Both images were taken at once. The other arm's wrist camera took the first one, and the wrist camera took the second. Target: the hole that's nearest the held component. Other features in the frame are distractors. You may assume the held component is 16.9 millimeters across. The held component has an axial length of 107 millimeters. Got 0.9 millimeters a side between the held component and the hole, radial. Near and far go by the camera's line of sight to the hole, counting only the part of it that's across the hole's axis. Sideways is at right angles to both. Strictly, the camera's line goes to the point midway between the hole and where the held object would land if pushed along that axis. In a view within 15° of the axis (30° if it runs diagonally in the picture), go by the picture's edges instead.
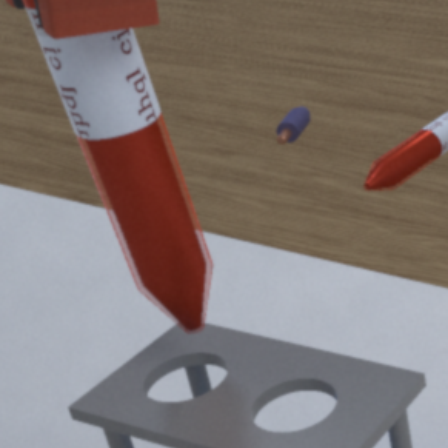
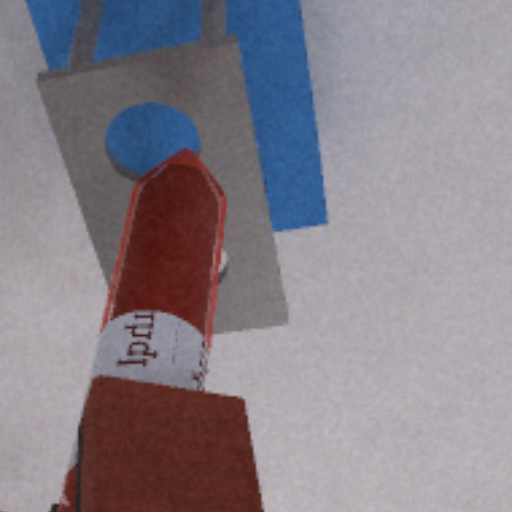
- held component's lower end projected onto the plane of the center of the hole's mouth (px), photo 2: [187, 133]
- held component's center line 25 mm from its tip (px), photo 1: [161, 237]
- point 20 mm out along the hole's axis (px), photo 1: [165, 304]
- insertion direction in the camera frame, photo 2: [0.06, -0.72, 0.69]
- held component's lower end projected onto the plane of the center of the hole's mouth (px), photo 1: [202, 357]
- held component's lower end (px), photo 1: [195, 328]
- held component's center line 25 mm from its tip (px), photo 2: [172, 239]
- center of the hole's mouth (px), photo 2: [152, 145]
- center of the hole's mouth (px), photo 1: [185, 376]
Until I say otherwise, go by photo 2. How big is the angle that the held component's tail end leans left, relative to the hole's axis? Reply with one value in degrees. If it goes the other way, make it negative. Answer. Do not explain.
3.9
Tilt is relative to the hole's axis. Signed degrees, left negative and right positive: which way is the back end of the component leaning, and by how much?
-3.9°
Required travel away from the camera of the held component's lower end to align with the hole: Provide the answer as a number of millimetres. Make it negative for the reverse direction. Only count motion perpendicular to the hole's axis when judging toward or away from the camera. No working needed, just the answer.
3
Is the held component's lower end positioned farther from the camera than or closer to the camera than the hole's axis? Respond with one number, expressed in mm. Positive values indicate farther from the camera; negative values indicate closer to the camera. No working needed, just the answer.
-3
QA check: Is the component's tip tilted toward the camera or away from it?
The tip is tilted 1.6° away from the camera.
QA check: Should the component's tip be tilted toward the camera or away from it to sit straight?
The tip should be tilted 1.6° toward the camera.
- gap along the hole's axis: 8 mm
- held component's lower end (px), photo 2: [186, 158]
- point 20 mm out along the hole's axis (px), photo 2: [146, 207]
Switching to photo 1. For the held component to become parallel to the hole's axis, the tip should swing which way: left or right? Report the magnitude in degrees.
4.2° left
